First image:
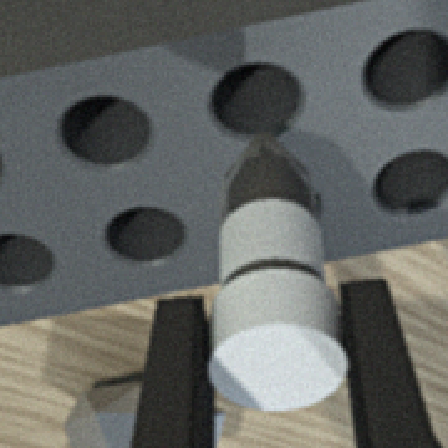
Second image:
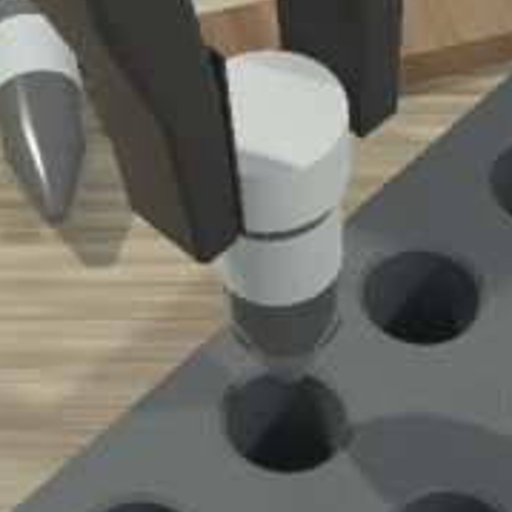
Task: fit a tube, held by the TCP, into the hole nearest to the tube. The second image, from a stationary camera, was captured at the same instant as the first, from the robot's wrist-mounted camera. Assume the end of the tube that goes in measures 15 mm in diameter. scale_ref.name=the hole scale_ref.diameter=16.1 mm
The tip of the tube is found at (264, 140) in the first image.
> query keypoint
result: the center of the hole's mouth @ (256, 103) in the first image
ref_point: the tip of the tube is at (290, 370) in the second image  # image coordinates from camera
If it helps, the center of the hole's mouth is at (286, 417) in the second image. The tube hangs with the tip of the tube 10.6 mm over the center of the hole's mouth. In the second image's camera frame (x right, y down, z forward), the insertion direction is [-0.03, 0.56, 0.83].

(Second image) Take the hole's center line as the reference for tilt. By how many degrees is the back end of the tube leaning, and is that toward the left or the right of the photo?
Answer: 6°, toward the left.
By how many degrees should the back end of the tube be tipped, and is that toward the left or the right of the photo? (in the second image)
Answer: 6°, toward the right.
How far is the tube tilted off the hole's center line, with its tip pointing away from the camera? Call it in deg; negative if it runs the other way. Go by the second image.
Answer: +1
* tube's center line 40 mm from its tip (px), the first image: (274, 314)
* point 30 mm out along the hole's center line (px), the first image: (278, 220)
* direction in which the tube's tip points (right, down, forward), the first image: [-0.03, -0.69, 0.72]
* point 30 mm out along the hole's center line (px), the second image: (297, 278)
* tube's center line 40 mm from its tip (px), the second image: (270, 168)
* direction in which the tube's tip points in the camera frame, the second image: [0.07, 0.55, 0.83]
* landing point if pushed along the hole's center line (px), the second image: (287, 416)
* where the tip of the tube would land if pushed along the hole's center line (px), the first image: (257, 103)
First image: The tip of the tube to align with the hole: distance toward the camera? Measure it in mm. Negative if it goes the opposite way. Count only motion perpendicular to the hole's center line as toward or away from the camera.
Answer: 0.0
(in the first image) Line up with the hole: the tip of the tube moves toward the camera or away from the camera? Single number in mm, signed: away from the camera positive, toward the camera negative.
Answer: 0.0
